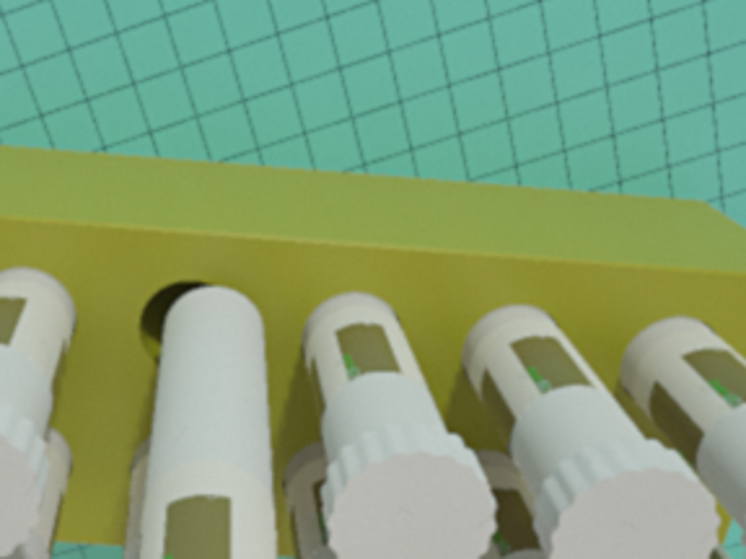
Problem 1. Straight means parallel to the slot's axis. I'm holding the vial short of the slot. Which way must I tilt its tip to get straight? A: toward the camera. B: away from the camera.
B

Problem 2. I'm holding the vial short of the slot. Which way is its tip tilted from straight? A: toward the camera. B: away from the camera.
A

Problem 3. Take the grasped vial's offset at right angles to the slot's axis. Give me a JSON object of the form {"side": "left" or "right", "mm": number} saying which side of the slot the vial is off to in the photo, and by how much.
{"side": "right", "mm": 4.5}

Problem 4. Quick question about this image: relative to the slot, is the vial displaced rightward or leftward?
It's displaced rightward.
